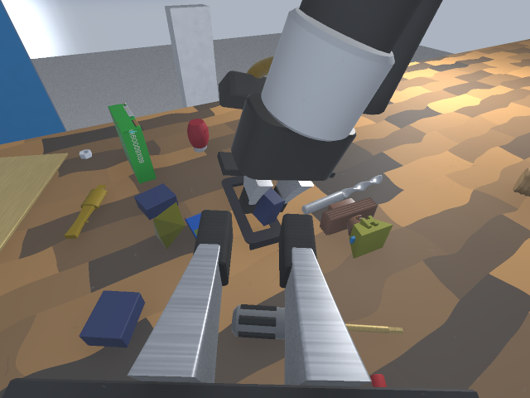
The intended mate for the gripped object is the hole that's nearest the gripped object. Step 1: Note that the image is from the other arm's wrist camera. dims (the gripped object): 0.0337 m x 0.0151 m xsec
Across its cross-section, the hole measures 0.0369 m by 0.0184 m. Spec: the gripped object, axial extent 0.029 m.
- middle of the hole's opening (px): (256, 217)
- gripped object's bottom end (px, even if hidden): (258, 212)
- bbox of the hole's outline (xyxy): [242, 203, 271, 232]
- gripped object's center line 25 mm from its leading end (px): (266, 193)
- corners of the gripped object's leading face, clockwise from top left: (243, 203), (253, 199), (273, 221), (263, 226)
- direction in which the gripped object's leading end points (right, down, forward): [-0.32, 0.72, 0.62]
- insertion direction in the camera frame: [-0.02, 0.75, 0.66]
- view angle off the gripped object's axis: 48.7°
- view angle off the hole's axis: 45.1°
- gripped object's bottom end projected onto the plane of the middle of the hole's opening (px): (258, 217)
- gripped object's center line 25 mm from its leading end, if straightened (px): (258, 192)
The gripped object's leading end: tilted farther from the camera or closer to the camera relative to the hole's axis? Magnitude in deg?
0.0°
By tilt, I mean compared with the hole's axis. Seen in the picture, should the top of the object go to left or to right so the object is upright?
left
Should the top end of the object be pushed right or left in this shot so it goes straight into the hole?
Left.
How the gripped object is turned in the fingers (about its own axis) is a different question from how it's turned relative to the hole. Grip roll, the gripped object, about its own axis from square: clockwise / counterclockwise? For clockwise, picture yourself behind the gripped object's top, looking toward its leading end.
counterclockwise
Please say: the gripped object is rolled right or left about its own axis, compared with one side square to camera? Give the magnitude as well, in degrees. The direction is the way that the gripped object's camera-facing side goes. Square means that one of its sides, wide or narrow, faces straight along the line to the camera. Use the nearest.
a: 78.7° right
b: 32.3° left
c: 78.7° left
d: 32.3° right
b
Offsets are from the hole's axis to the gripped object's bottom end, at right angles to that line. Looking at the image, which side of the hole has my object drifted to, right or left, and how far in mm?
Right, 2.2 mm
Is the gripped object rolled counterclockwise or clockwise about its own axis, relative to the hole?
counterclockwise
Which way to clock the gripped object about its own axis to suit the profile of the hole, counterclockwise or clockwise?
clockwise
